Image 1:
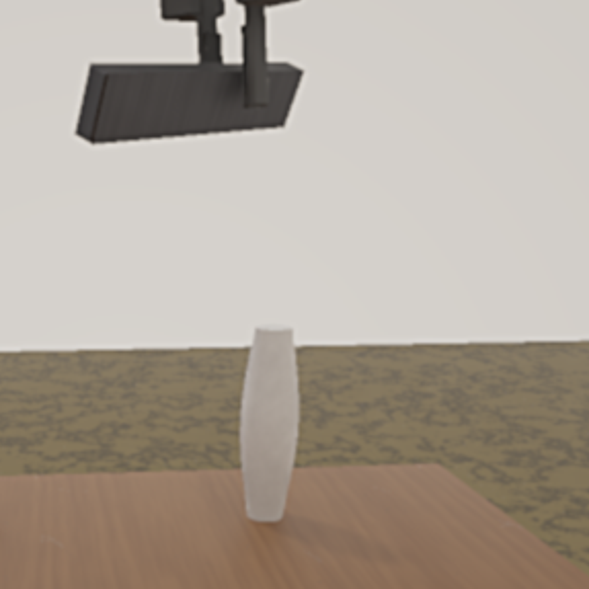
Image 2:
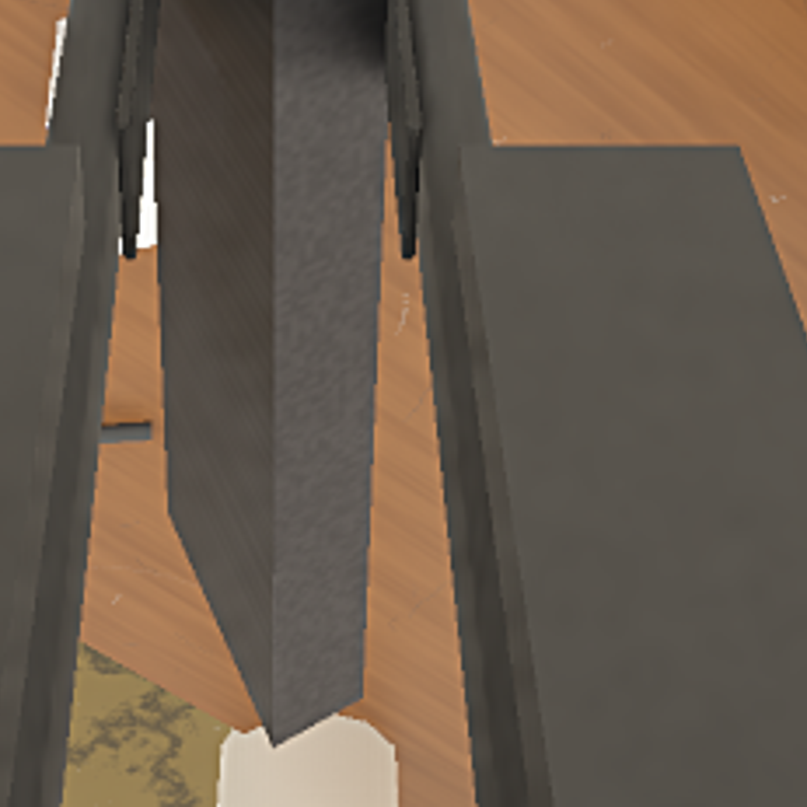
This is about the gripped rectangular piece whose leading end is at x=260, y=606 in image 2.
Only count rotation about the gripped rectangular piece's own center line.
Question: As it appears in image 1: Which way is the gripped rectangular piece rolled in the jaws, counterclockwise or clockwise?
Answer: Clockwise

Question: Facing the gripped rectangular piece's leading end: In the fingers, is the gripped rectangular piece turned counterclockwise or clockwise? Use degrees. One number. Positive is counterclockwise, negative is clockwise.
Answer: -27
